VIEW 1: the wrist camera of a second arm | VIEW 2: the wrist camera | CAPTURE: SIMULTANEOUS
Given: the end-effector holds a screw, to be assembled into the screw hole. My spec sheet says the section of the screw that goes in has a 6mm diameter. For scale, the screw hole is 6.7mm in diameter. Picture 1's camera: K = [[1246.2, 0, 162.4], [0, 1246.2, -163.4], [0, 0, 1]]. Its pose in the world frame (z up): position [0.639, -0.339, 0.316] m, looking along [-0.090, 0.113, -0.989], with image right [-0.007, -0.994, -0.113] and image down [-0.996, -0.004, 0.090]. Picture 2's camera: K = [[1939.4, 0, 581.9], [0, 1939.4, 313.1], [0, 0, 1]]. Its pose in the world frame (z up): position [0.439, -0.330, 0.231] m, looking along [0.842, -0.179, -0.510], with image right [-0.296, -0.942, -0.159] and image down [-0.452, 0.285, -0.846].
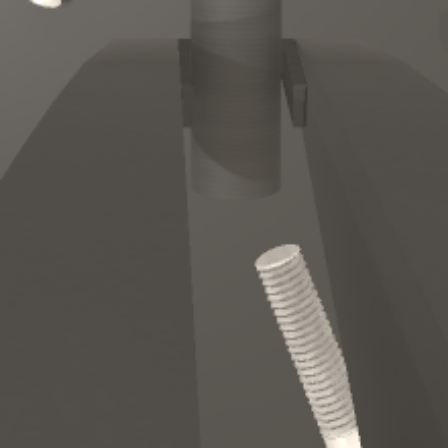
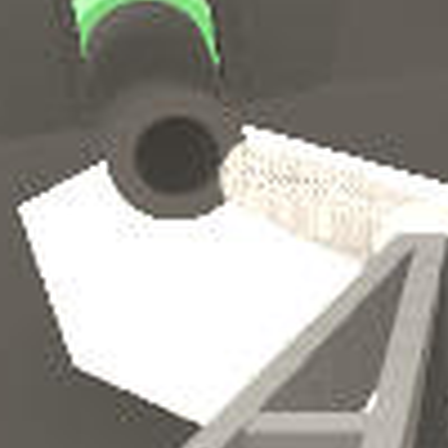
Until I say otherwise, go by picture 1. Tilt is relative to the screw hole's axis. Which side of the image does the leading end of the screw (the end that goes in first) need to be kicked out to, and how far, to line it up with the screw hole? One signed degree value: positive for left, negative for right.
-22°

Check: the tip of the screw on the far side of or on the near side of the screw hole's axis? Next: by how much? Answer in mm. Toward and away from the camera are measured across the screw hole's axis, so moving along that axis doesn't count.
near side, 0.2 mm

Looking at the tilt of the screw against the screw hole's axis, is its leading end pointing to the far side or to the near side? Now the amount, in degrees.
far side, 2 degrees
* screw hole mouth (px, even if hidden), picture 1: [235, 185]
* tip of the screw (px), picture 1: [276, 254]
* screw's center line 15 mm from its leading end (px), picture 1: [322, 370]
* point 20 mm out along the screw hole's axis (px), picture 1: [235, 346]
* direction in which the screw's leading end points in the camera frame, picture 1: [-0.37, -0.93, 0.03]
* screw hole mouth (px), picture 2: [177, 156]
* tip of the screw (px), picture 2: [254, 174]
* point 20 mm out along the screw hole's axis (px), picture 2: [207, 250]
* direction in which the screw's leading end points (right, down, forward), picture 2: [-0.62, -0.26, 0.75]
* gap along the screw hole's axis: 8.4 mm
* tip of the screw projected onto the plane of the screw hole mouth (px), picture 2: [239, 139]
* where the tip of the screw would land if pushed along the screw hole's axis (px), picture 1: [276, 186]

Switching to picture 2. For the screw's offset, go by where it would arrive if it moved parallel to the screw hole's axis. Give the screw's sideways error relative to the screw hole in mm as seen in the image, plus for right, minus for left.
+5.0 mm

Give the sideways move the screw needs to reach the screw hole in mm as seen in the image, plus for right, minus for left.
-5.0 mm
